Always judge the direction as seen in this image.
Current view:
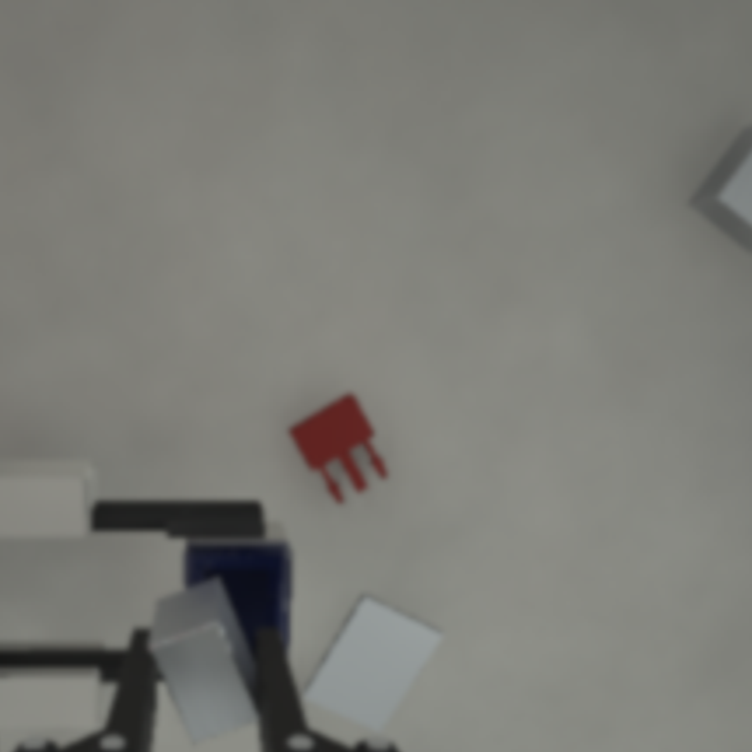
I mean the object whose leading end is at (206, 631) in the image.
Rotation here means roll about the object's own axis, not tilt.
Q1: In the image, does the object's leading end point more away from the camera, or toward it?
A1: Away
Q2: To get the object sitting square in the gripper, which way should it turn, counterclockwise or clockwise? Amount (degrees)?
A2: Clockwise, 22 deg
